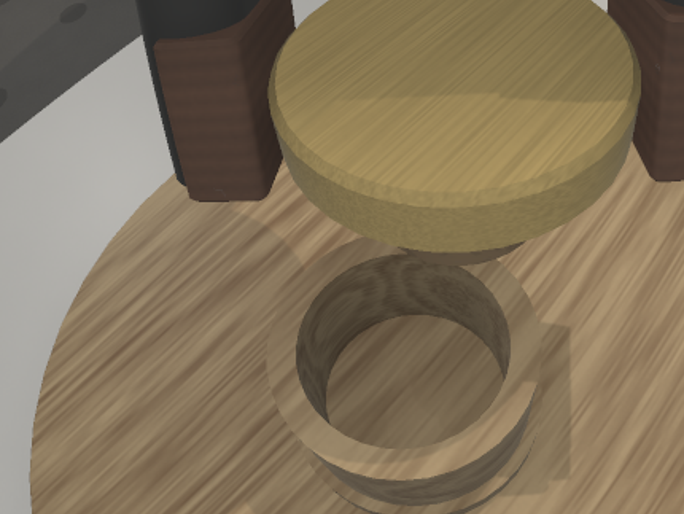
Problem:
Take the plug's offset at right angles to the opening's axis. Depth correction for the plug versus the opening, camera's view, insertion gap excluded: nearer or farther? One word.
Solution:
nearer

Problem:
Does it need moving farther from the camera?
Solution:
No.

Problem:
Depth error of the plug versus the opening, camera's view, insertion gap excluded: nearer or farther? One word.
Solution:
farther

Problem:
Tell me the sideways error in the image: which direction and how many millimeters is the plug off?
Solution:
Right, 10.5 mm

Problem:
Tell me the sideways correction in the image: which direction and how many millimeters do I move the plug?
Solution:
Left, 10.5 mm

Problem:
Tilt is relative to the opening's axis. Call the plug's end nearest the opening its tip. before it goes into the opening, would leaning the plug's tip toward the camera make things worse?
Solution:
yes
